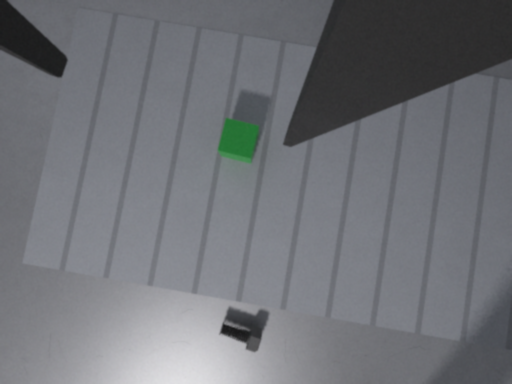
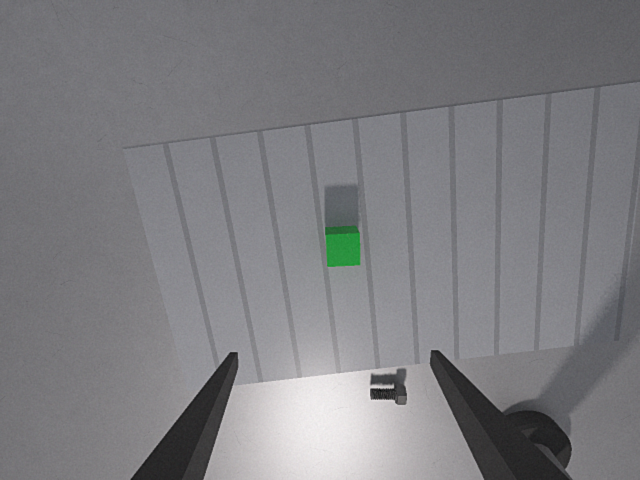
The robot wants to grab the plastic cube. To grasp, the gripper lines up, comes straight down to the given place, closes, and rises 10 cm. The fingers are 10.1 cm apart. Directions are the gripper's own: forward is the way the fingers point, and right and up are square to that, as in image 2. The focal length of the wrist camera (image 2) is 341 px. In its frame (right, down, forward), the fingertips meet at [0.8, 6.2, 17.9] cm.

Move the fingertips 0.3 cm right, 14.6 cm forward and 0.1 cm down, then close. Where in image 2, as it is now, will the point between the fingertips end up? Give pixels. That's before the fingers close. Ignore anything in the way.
[329, 265]

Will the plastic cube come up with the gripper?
No.

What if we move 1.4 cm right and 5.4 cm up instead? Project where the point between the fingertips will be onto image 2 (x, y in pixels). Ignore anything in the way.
[365, 259]

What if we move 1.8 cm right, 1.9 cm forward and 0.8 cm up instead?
[364, 325]

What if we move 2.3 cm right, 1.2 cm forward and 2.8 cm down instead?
[372, 387]

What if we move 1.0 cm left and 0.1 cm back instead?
[315, 359]
